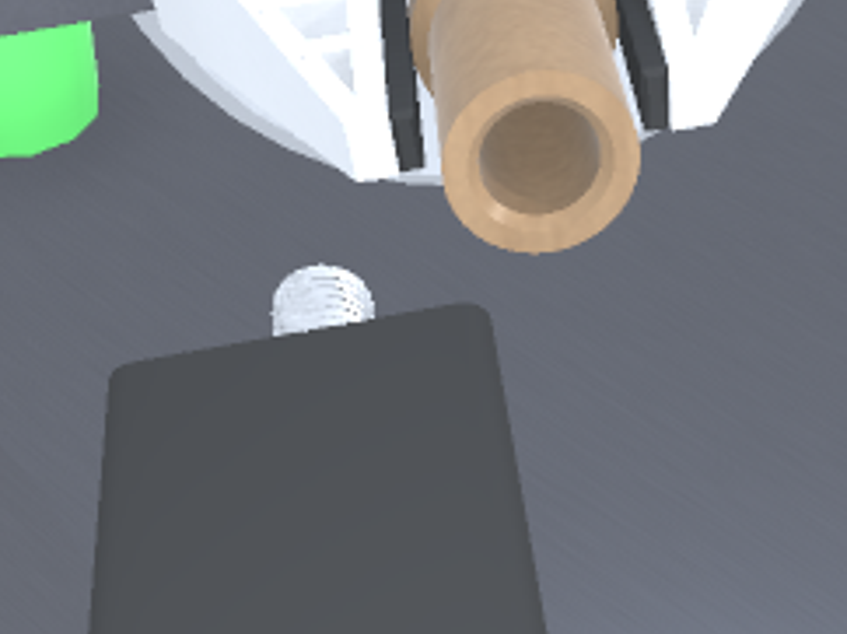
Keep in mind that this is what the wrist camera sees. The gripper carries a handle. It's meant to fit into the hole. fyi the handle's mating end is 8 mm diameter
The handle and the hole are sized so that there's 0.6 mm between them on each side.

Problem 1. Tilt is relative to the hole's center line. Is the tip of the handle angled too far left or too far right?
Too far left

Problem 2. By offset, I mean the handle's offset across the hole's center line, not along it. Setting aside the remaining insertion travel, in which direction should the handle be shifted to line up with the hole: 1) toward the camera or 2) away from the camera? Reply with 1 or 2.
1

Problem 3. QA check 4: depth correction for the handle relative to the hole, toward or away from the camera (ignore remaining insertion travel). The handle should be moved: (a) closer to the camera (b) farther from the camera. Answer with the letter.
a

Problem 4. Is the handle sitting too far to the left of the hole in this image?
Yes
